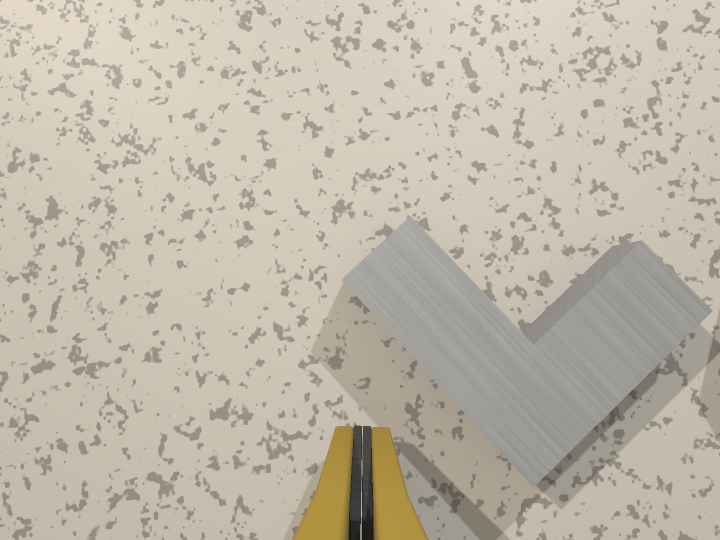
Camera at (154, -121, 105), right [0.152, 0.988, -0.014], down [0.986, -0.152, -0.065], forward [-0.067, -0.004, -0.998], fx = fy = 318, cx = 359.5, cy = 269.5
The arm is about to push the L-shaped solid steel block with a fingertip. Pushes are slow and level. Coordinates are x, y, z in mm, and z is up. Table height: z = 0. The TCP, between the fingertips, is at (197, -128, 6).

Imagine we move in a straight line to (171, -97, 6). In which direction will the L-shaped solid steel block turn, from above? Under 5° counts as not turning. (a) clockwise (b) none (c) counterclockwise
a

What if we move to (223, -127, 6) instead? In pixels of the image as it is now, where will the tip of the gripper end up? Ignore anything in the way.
(379, 522)

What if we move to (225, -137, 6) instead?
(347, 536)
